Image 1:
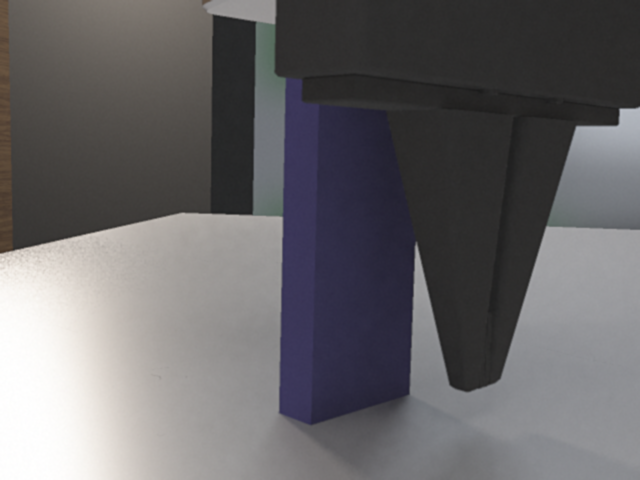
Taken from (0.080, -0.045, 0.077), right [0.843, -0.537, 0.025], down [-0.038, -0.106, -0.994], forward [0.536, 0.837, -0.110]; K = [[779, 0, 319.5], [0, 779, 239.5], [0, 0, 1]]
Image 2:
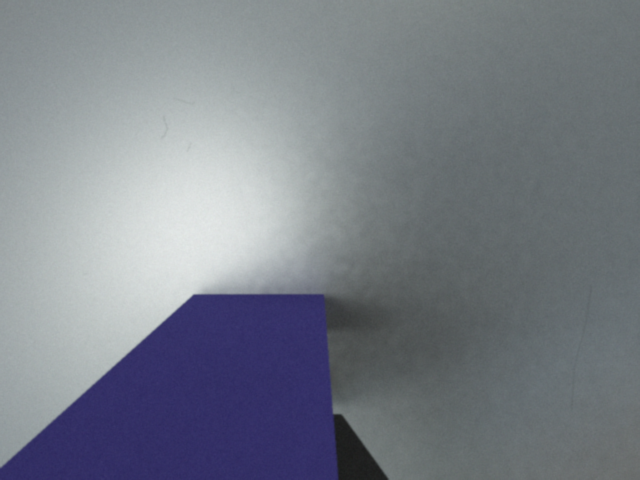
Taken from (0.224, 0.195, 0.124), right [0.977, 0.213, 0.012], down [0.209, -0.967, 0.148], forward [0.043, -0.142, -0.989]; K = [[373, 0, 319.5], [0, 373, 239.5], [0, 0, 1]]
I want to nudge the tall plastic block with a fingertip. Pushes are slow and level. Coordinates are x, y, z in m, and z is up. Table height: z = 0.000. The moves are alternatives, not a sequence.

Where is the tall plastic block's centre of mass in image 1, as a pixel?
(352, 228)

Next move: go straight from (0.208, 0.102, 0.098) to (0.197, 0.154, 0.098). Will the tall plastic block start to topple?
Yes

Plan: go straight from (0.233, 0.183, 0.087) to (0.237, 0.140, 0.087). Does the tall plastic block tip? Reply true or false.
true
